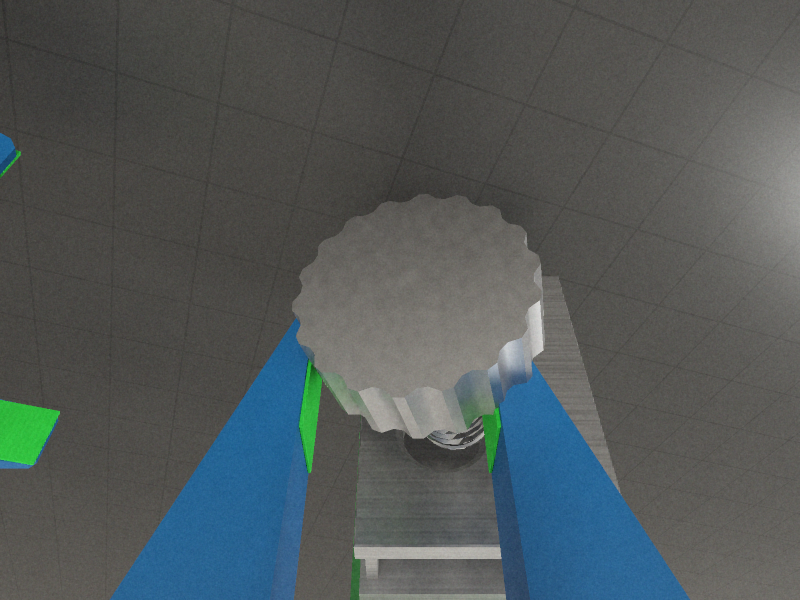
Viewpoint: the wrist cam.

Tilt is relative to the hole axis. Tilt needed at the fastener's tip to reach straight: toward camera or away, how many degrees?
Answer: Toward, 11°

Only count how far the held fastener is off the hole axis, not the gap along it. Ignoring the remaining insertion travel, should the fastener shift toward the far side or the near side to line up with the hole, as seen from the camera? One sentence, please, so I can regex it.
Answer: It should shift toward the far side.

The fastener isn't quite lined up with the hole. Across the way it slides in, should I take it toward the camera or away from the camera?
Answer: away

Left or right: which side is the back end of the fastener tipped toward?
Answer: Left

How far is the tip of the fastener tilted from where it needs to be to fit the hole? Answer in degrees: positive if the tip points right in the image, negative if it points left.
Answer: +11°

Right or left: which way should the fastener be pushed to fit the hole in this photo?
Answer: It should be pushed to the left.
